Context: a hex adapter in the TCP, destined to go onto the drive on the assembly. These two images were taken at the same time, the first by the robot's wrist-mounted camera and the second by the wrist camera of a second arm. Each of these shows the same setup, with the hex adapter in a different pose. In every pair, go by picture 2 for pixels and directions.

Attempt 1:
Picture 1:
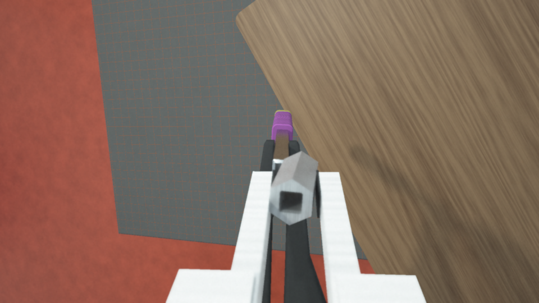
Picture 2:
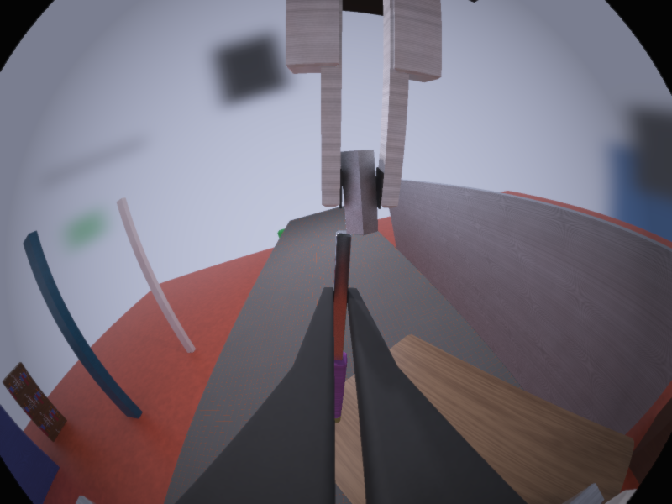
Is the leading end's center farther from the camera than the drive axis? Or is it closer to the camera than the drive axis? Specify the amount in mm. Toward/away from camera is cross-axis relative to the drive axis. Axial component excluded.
0.9 mm farther

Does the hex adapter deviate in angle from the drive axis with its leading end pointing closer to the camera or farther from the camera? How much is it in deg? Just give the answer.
3° farther

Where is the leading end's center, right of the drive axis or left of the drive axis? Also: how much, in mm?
7.3 mm right

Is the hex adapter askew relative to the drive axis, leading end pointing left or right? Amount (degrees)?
7° right

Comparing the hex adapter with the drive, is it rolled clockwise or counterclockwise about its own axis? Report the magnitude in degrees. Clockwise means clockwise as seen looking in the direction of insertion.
0°

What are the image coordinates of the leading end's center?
(361, 230)

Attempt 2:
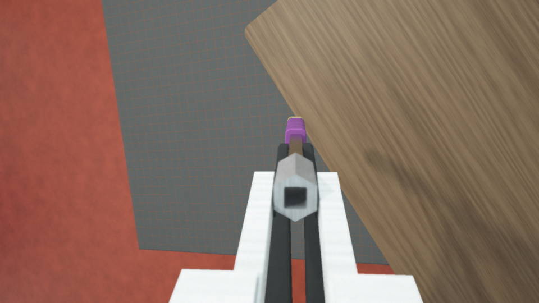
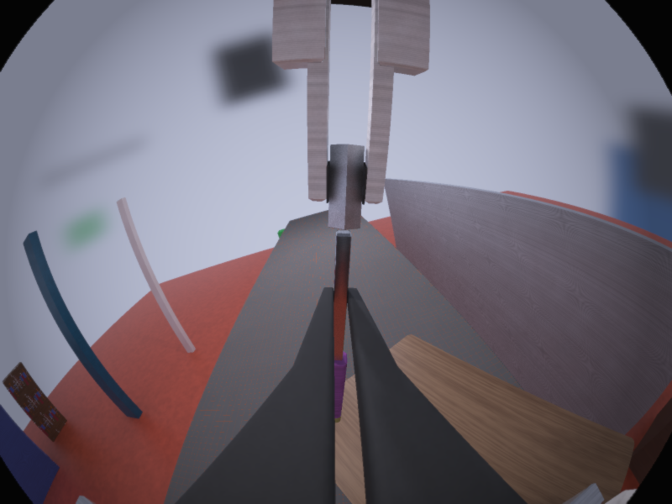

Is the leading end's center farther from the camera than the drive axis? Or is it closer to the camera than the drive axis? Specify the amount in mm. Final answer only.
0.0 mm

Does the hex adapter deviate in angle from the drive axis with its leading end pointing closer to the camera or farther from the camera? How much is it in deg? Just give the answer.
0°

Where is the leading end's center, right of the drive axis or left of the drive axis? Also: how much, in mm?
0.0 mm

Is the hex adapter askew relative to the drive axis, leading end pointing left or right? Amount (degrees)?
0°

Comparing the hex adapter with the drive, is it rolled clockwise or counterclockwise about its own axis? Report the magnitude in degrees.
0°

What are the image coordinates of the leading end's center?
(344, 225)

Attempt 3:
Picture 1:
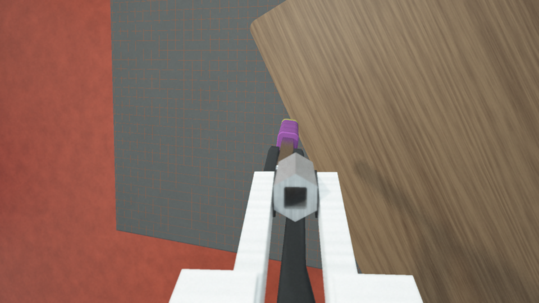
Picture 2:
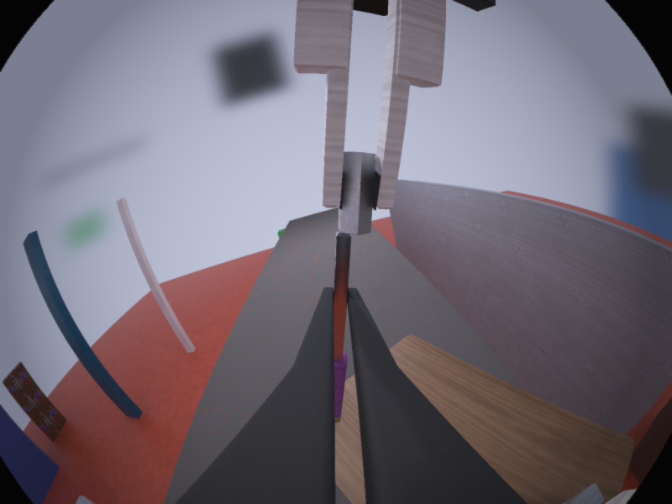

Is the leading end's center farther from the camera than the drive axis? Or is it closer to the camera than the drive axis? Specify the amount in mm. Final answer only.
2.4 mm farther

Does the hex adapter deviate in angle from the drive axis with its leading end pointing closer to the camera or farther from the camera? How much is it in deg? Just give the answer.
0°

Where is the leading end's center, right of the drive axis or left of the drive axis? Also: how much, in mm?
4.2 mm right

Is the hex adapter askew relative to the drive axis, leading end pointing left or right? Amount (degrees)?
0°

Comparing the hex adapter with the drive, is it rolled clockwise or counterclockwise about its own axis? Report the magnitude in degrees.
7° counterclockwise

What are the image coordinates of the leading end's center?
(353, 230)

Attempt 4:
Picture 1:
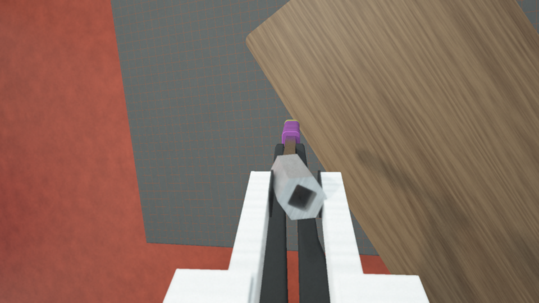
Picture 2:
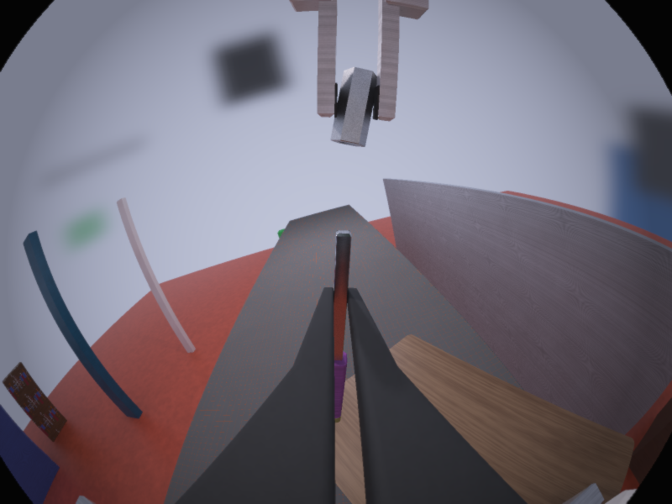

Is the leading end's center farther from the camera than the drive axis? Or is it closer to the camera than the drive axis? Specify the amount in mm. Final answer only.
6.2 mm farther

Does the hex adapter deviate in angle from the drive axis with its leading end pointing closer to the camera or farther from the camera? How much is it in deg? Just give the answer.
0°

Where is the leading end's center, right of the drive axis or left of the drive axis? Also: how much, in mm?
0.2 mm right

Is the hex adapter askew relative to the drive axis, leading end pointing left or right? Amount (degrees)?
8° left

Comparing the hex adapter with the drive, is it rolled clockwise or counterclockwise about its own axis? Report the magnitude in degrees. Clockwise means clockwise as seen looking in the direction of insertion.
26° clockwise

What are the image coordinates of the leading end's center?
(347, 143)
